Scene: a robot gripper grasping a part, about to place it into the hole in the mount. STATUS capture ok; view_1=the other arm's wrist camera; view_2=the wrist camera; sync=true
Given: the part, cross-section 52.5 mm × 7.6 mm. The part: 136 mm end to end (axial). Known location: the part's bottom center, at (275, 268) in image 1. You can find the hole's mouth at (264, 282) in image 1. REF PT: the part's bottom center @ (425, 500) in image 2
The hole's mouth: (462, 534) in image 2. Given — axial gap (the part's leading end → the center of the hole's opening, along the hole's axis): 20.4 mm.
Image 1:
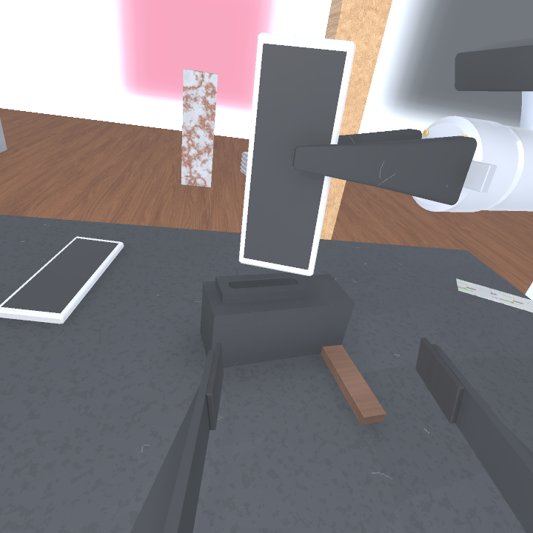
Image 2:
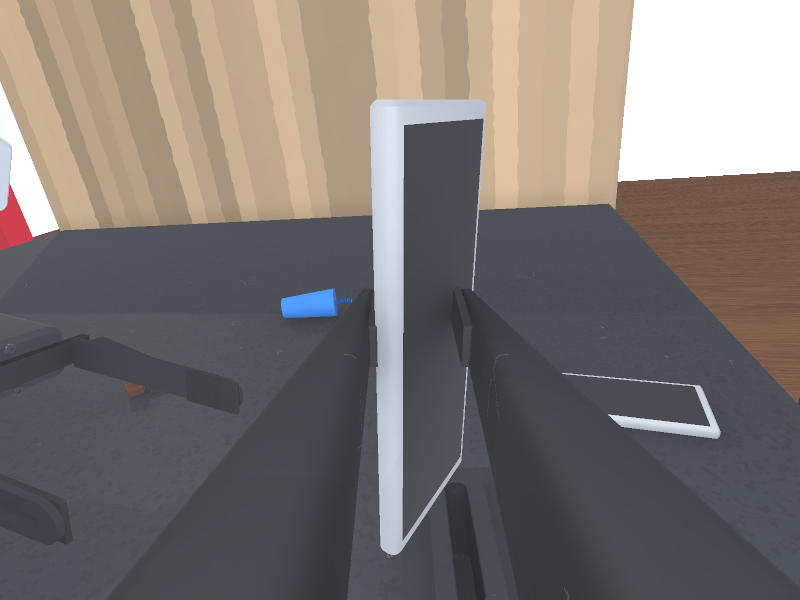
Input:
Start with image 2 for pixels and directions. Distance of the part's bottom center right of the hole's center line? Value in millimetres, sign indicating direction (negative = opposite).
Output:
-13.2

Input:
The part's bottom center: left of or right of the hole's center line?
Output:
Left

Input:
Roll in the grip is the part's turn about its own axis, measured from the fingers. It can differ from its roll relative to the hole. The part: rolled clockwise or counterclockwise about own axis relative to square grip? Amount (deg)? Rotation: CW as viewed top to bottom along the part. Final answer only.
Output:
Clockwise, 31°

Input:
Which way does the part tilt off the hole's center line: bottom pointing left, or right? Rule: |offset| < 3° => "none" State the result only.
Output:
Left

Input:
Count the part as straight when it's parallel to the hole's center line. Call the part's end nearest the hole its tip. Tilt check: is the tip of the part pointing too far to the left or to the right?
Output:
left

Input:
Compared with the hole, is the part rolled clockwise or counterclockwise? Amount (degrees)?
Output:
Clockwise, 31°

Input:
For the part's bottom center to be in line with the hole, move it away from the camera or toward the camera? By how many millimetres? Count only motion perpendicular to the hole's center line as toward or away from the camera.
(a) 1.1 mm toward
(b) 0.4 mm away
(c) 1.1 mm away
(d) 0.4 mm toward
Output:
c

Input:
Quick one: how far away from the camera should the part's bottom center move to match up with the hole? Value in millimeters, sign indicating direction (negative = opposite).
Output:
1.1
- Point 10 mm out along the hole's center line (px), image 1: (266, 271)
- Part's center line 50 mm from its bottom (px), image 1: (285, 197)
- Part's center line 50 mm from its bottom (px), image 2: (428, 387)
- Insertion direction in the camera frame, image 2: [0.10, 0.91, 0.40]
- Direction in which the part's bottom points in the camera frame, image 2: [0.00, 0.92, 0.40]
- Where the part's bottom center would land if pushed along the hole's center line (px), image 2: (428, 539)
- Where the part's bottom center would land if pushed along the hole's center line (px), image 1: (271, 292)

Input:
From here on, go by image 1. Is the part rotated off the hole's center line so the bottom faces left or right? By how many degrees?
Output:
Right, 2°

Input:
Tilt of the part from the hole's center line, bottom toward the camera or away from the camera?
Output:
Toward
